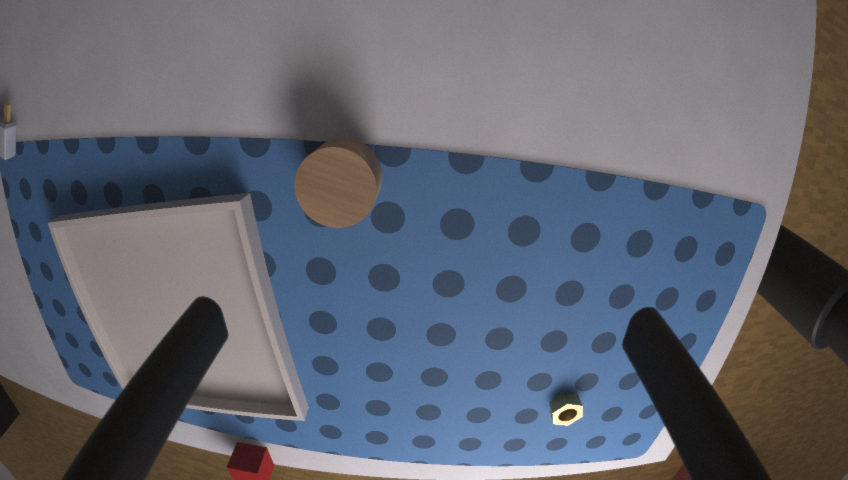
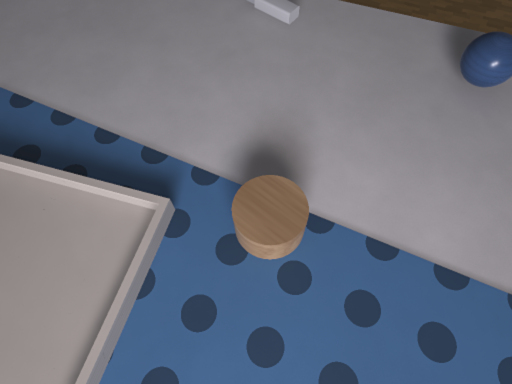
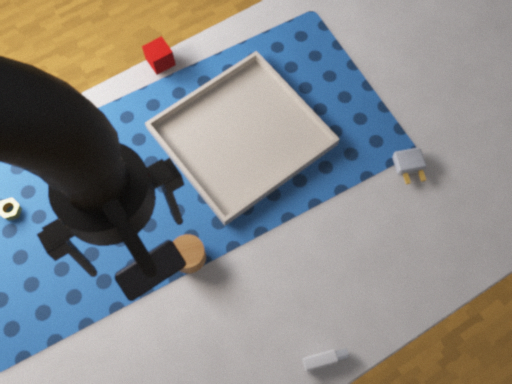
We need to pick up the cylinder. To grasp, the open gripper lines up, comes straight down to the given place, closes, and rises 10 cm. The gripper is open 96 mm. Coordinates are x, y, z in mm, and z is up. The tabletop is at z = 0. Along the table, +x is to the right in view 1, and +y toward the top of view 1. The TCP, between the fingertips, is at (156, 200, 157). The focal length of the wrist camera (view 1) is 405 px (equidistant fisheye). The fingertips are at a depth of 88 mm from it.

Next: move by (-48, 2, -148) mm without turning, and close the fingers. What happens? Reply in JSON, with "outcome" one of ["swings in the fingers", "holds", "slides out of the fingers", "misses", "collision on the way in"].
{"outcome": "holds"}

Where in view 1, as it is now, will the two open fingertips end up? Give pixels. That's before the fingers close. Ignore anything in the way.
(265, 163) and (428, 163)

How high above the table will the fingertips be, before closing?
9 mm
